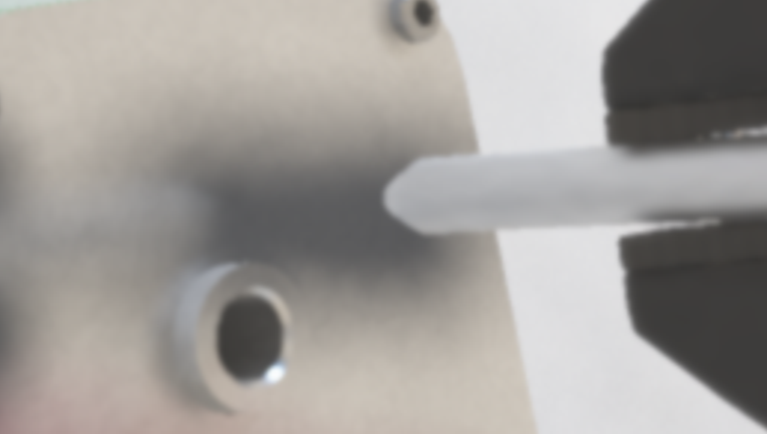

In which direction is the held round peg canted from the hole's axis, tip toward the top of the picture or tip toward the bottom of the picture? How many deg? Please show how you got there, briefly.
Tip at (398, 197)
30 mm back along its center line: (704, 179)
If it were straight, that would be at (734, 161)
The difference has a component of 17.4 px toward the bottom of the picture
At about 14.89 px/mm, that's 17.4 / 14.89 = 1.2 mm
Its back end leans asin(1.2 / 30) = 2° that way, so its tip points toward the top of the picture
Answer: 2 deg up
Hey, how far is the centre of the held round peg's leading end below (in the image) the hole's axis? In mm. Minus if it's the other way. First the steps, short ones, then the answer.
Tip at (398, 197), hole at (255, 337)
Gap along the axis ≈ 7.7 mm
Pushed straight in, it lands at (322, 205)
Its miss has a component of 125.1 px toward the top of the picture
Scale that way ≈ 13.2 px/mm
Offset = 125.1 / 13.2 = 9.5 mm
Answer: -9.5
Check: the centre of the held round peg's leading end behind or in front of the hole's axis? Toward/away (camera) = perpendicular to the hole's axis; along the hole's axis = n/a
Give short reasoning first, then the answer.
Tip at (398, 197), hole at (255, 337)
Gap along the axis ≈ 7.7 mm
Pushed straight in, it lands at (322, 205)
Its miss has a component of 75.2 px away from the viewer
Scale that way ≈ 9.99 px/mm
Offset = 75.2 / 9.99 = 7.5 mm
Answer: behind
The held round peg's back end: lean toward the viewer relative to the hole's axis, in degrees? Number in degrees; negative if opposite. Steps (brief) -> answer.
Tip at (398, 197)
30 mm back along its center line: (704, 179)
If it were straight, that would be at (734, 161)
The difference has a component of 28.3 px toward the viewer
At about 7.84 px/mm, that's 28.3 / 7.84 = 3.6 mm
Its back end leans asin(3.6 / 30) = 7° that way, so its tip points away from the viewer
Answer: +7
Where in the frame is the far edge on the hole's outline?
(288, 333)
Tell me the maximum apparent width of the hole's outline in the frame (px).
89
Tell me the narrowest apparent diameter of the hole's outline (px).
68
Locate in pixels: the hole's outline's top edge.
(252, 293)
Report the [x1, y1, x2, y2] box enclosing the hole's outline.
[220, 293, 288, 382]
